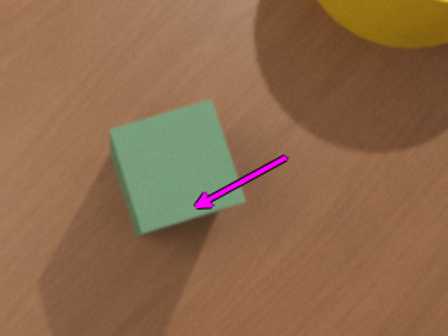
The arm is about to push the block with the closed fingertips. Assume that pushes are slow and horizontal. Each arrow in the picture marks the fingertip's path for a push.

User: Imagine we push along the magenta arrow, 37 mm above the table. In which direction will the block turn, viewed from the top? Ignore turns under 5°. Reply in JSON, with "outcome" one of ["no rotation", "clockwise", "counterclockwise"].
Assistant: {"outcome": "clockwise"}
